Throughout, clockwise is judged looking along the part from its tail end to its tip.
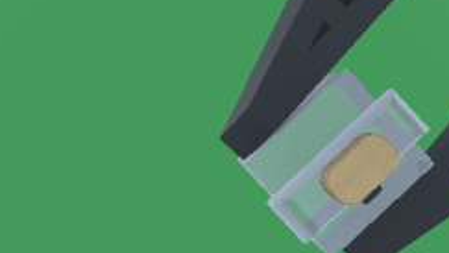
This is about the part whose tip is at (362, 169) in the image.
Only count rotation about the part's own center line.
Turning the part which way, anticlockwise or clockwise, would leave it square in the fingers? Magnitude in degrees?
clockwise, 5°
